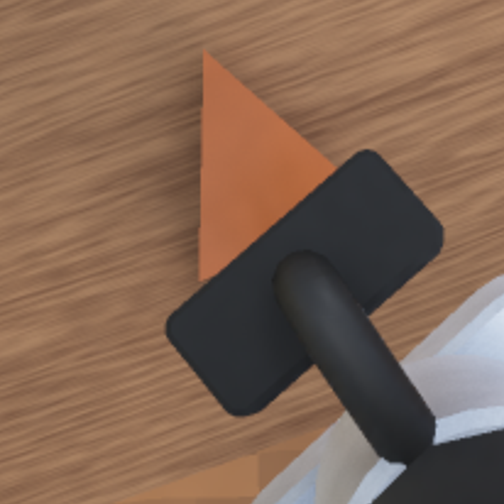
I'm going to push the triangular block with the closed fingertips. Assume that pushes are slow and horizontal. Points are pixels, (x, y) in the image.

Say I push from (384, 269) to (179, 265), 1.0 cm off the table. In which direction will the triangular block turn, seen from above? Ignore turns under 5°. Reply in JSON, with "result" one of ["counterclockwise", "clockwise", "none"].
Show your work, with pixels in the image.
In the image, it goes mostly left.
The center of mass is at (259, 177).
The push's line passes below the center of mass.
Pushing left, below the center of mass, turns it clockwise.
Answer: {"result": "clockwise"}
